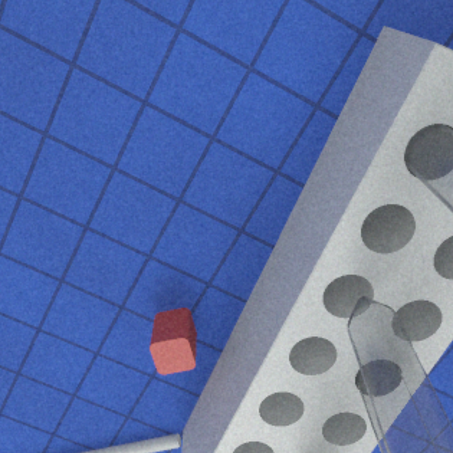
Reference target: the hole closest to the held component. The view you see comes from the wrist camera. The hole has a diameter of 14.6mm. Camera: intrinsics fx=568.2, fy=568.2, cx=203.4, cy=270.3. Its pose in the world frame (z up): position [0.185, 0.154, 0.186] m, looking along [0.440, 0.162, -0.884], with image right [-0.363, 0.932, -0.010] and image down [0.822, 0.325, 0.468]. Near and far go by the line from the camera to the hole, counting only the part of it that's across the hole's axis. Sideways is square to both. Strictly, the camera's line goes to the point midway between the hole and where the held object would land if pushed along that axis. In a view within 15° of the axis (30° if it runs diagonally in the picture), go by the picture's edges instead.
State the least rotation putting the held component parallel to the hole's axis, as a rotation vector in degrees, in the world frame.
[-1, -1, 0]
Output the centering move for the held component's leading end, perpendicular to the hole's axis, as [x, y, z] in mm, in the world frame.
[1.1, -3.8, 0.0]
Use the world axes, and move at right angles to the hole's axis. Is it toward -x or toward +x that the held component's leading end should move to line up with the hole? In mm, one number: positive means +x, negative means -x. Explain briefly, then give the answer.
Move to the right ≈ -3.3 mm, along [-0.74, 0.67, 0.00]
Move further from the camera ≈ -2.1 mm, along [0.67, 0.74, 0.00]
x: -3.3 × -0.74 + -2.1 × 0.67 = 1.0 mm
So: 1.0
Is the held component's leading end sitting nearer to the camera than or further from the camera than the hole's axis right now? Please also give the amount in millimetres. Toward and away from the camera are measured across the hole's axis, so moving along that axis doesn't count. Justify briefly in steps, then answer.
Tip at (363, 301), hole at (348, 296)
Gap along the axis ≈ 2.0 mm
Pushed straight in, it lands at (361, 298)
Its miss has a component of 6.2 px further from the camera
Scale that way ≈ 2.94 px/mm
Offset = 6.2 / 2.94 = 2.1 mm
So: 2.1 mm further
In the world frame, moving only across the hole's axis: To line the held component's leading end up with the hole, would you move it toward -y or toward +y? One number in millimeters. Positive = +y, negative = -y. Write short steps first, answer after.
Move to the right ≈ -3.3 mm, along [-0.74, 0.67, 0.00]
Move further from the camera ≈ -2.1 mm, along [0.67, 0.74, 0.00]
y: -3.3 × 0.67 + -2.1 × 0.74 = -3.8 mm
So: -3.8
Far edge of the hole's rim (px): (356, 316)
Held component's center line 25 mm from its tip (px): (384, 354)
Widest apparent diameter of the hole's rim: 52 px
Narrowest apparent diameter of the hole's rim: 42 px
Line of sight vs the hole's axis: 33°
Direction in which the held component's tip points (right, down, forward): [0.04, -0.47, 0.88]
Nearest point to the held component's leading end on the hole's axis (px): (349, 300)
